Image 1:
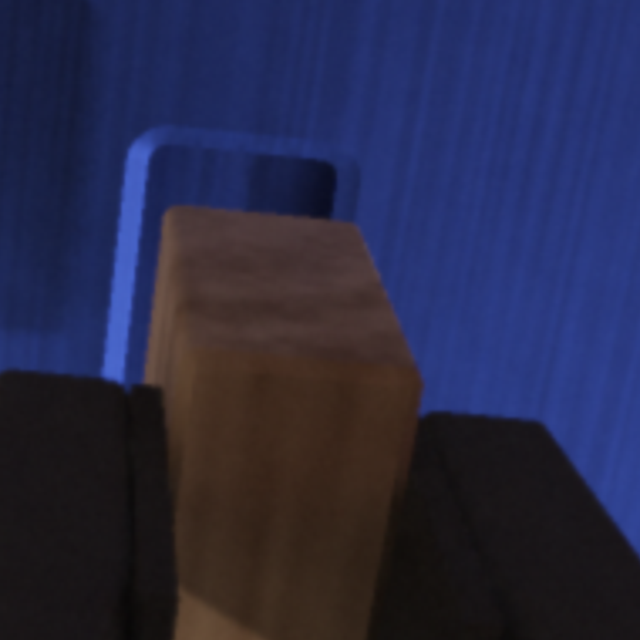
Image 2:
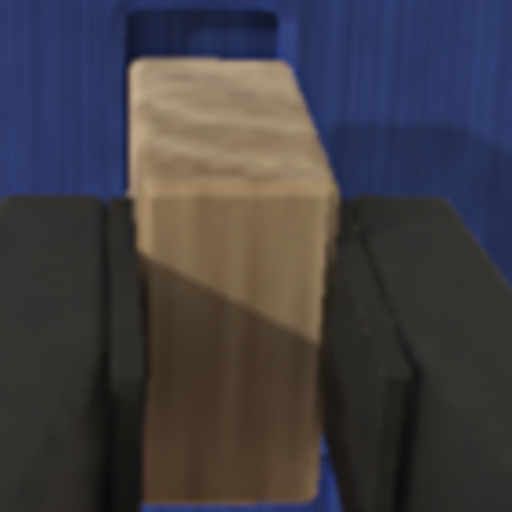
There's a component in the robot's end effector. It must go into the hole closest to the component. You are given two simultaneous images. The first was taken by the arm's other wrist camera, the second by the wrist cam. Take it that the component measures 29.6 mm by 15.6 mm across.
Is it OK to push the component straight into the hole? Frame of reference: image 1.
Yes. It's lined up and straight, so push it straight in.
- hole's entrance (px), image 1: [223, 322]
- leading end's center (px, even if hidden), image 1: [238, 384]
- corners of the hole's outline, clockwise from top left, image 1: [150, 144], [341, 164], [290, 486], [112, 469]
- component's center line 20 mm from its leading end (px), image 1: [256, 486]
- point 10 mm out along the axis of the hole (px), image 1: [230, 361]
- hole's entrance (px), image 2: [200, 146]
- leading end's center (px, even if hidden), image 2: [206, 199]
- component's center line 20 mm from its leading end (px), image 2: [221, 283]
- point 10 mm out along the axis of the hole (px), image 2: [206, 180]
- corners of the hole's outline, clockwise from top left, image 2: [125, 11], [281, 12], [269, 274], [123, 274]
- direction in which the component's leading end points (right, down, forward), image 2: [0.00, -0.41, 0.91]
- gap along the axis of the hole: 15.3 mm
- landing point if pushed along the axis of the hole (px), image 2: [197, 146]
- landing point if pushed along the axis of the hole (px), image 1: [227, 322]
